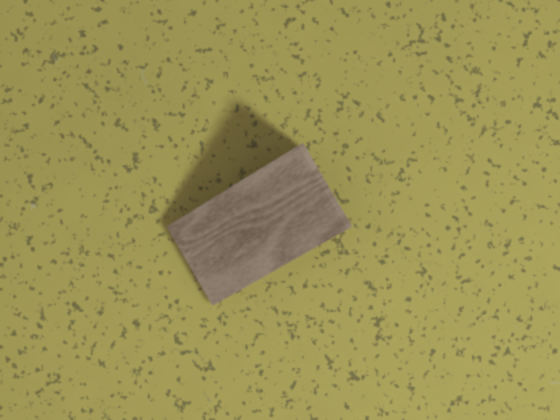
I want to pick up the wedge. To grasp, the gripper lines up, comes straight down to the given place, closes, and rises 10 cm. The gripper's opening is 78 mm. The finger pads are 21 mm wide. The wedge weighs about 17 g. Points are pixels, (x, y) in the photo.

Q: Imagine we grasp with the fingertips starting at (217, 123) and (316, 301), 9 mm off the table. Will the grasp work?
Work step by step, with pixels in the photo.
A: Way in: clear.
The fingers overlap it by 9 mm from their tips.
Width at the pads: 35 mm
Once gripped, the pads press on it head-on.
Weight: about 17 g
Center of mass: (274, 216), 2 mm horizontally from the middle of where it's gripped
The pads can hold that.
Answer: Yes.
